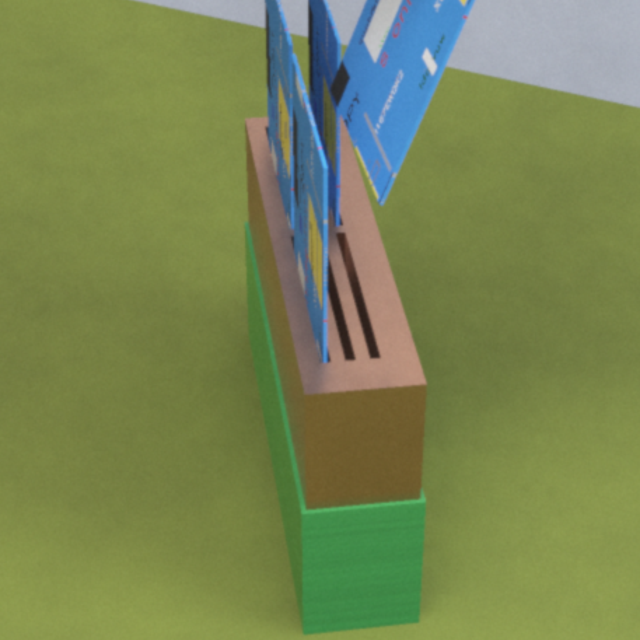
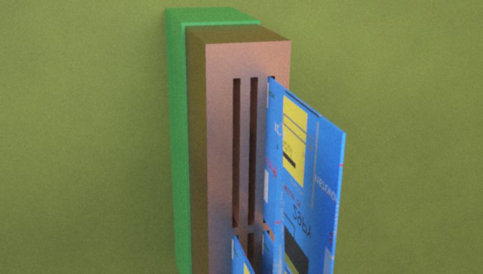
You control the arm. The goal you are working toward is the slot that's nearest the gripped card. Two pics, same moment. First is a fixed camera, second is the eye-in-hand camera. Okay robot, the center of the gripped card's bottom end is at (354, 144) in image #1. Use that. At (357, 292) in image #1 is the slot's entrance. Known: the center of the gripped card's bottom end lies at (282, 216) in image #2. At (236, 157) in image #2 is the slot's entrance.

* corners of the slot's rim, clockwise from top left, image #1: (335, 232), (345, 232), (381, 358), (370, 358)
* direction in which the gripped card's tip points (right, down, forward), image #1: [-0.37, 0.75, 0.54]
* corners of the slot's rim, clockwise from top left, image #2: (232, 78), (240, 77), (238, 226), (232, 228)
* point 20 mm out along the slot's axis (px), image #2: (253, 183)
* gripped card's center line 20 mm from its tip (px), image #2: (281, 262)
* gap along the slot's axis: 41.4 mm
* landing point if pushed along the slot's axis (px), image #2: (239, 156)
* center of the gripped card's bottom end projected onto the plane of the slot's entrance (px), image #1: (352, 293)

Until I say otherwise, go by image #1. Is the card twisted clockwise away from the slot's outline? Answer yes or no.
No

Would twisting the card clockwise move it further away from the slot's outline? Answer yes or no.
No

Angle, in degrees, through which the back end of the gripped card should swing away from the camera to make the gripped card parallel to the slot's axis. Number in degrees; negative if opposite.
-5

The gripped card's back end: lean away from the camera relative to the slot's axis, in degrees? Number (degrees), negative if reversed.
+5
